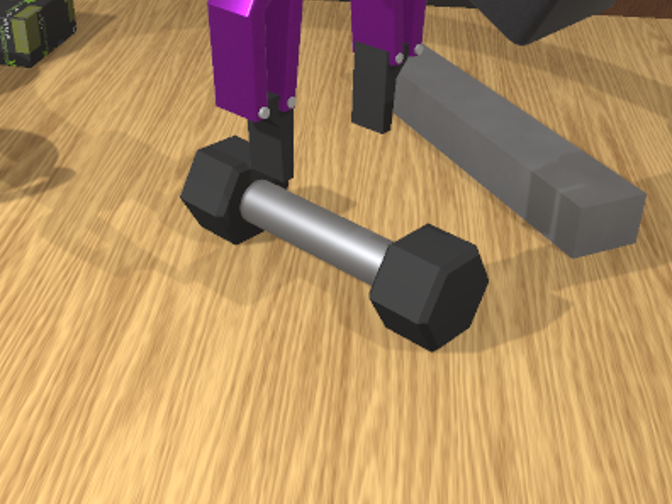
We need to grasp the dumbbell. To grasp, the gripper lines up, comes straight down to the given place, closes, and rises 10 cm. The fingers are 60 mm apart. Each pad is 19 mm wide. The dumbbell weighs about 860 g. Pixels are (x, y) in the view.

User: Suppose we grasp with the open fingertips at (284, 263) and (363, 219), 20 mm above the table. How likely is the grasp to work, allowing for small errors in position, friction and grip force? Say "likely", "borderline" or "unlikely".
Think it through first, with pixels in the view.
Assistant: Way in: clear.
The fingers overlap it by 15 mm from their tips.
Width at the pads: 24 mm
Once gripped, the pads press on it head-on.
Weight: about 860 g
Center of mass: (325, 235), 1 mm horizontally from the middle of where it's gripped
The pads can hold that.
Answer: likely
